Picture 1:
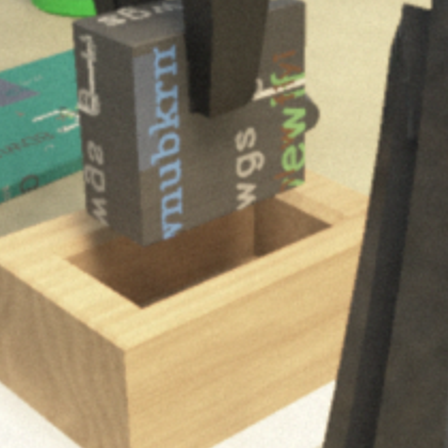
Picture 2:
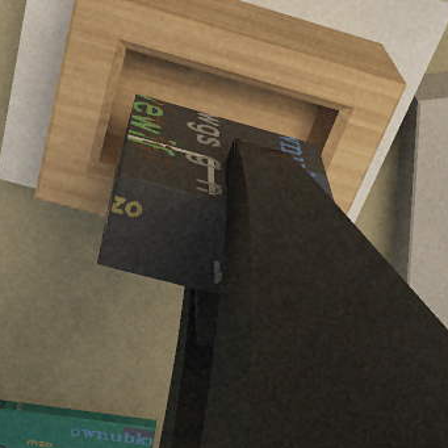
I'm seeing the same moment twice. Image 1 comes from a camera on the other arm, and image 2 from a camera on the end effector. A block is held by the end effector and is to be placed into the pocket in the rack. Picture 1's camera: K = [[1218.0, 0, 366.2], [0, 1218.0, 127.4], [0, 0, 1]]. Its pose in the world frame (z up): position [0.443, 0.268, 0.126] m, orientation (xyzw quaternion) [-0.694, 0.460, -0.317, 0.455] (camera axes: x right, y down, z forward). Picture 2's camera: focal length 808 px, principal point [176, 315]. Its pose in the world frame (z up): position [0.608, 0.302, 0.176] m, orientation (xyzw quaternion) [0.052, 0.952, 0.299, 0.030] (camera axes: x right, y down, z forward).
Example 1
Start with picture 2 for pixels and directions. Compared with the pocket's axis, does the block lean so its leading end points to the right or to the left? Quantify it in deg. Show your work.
Leading end at [215, 158]
30 mm back along its center line: [217, 235]
If it were straight, that would be at [217, 235]
The difference has a component of 0.1 px to the right
At about 6.19 px/mm, that's 0.1 / 6.19 = 0.0 mm
Its tail end leans asin(0.0 / 30) = 0° that way
Final answer: 0 degrees

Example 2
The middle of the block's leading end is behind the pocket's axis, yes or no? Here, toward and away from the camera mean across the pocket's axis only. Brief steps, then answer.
Picture 2: leading end at [215, 158], pocket at [216, 140]
Picture 1: leading end at [199, 199], pocket at [204, 232]
Let g be the gap along the axis, d the offset away from picture 2's camera, and s the offset to the right in picture 2
s ≈ -0.4 mm
In picture 2 it looks 3.3 mm out along the axis: 0.39 g + 0.92 d = 3.3
In picture 1 it looks 5.8 mm out along the axis: 0.89 g + 0.25 d - 0.39 s = 5.8
Solving: g = 6.1 mm, d = 1.0 mm
Final answer: yes

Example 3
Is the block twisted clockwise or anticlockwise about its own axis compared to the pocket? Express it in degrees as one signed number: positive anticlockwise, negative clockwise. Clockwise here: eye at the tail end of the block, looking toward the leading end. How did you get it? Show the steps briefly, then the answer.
Across its leading end, its midline runs from [125, 133] to [301, 182]
Matched to the pocket, that would run from [125, 133] to [301, 182]
So it's rolled about 0°
Final answer: 0

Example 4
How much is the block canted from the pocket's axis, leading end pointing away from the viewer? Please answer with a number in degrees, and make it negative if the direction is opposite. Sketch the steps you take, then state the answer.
If it were straight, the block would be seen about 24° from end-on
It's seen about 24° from end-on
Its tail end leans 24 - 24 = 0°
Final answer: 0
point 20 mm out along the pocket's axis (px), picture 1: [200, 128]
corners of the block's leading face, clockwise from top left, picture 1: [86, 215], [246, 157], [305, 184], [143, 248]
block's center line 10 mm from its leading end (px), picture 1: [197, 147]
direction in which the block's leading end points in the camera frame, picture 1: [-0.02, 0.92, 0.39]
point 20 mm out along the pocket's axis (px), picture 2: [218, 185]
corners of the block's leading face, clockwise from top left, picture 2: [136, 92], [317, 144], [287, 218], [115, 172]
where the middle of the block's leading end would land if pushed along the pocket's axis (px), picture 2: [214, 145]
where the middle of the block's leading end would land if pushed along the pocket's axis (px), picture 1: [200, 230]

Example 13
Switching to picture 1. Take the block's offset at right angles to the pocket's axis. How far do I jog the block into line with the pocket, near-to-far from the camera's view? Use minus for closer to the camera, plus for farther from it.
-0.9 mm

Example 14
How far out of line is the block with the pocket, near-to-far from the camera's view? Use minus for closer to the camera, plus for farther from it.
+0.9 mm
